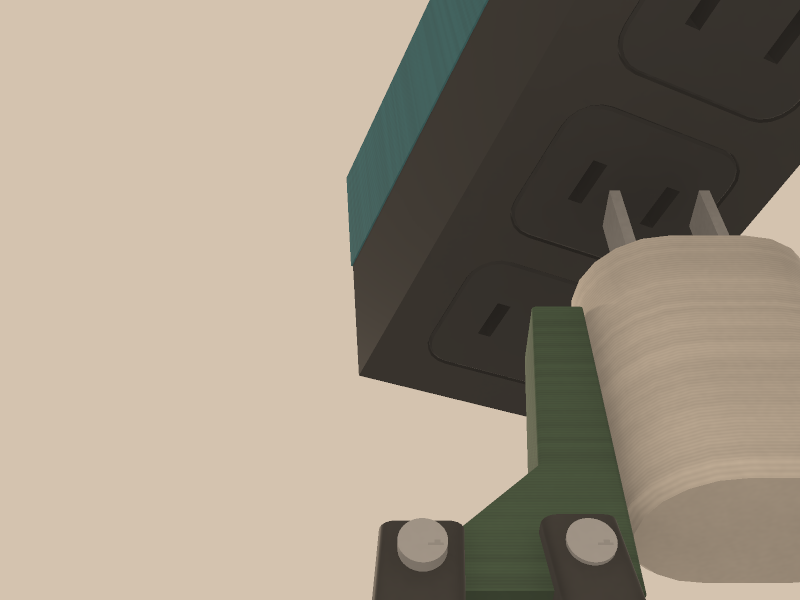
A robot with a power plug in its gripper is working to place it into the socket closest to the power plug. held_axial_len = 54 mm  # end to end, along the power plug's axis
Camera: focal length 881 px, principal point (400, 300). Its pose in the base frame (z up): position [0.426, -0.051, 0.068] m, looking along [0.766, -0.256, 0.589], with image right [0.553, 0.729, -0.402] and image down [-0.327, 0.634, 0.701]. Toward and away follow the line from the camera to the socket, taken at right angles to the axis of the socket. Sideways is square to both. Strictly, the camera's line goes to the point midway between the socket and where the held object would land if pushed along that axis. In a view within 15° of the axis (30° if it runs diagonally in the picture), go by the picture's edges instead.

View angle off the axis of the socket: 39.4 degrees
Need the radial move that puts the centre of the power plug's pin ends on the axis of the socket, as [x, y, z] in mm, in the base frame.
[-2.6, -2.9, 1.1]
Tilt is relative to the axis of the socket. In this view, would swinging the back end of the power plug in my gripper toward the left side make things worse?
Yes
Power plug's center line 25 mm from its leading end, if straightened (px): (712, 326)
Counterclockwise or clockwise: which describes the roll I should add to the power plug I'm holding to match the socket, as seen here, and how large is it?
Clockwise, 23.8°.
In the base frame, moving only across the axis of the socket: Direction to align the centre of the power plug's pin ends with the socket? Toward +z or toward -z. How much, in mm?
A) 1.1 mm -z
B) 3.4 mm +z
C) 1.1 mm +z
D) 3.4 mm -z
C
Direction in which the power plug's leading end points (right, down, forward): [0.00, -0.67, 0.74]
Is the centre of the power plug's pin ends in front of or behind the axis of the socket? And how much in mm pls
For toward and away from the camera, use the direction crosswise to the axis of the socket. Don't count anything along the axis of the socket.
2.4 mm behind
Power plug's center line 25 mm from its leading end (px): (697, 327)
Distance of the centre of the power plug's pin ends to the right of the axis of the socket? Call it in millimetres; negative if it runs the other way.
3.2
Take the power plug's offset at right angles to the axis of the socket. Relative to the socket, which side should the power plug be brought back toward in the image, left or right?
Left
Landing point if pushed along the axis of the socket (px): (649, 197)
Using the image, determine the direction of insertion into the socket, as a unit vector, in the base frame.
[0.75, -0.67, 0.00]
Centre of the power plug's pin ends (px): (654, 207)
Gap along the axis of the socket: 2.4 mm
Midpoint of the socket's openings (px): (623, 195)
